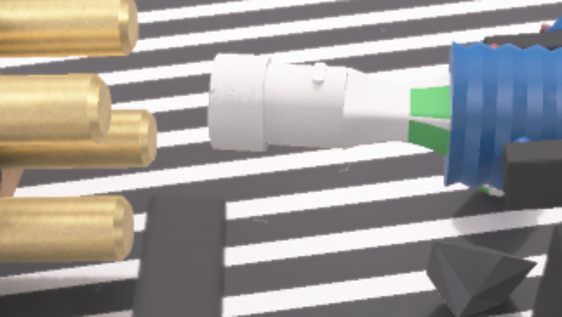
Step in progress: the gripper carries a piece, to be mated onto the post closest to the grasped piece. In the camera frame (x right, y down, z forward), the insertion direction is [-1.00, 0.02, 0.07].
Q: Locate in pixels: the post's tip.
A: [104, 108]
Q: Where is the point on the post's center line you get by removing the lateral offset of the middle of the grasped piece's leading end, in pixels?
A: [214, 106]
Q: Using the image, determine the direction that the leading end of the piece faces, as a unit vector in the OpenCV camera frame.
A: [-1.00, -0.05, 0.07]
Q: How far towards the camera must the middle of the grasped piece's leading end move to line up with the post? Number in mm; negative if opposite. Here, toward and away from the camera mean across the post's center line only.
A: 1.6
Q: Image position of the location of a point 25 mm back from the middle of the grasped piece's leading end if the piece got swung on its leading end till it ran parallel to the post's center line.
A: [315, 99]
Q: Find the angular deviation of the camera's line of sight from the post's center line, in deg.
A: 76
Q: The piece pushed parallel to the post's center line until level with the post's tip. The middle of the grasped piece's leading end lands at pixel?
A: [106, 103]
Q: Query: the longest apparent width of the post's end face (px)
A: 54
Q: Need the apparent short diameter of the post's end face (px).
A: 14
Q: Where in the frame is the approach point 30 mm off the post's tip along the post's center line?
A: [223, 106]
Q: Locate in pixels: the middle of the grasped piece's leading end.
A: [215, 101]
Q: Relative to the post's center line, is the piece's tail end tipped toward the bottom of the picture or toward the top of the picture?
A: down
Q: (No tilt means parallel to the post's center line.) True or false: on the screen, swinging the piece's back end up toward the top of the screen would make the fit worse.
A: False
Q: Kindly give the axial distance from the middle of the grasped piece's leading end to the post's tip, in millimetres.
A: 27.8
